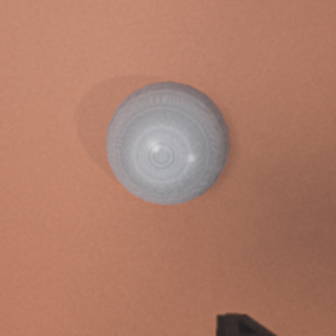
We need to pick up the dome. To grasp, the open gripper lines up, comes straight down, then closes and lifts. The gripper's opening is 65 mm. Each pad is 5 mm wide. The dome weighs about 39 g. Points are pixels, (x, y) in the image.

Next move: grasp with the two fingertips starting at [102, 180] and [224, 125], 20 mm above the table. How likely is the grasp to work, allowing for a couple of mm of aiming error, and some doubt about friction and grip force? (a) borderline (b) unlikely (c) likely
b
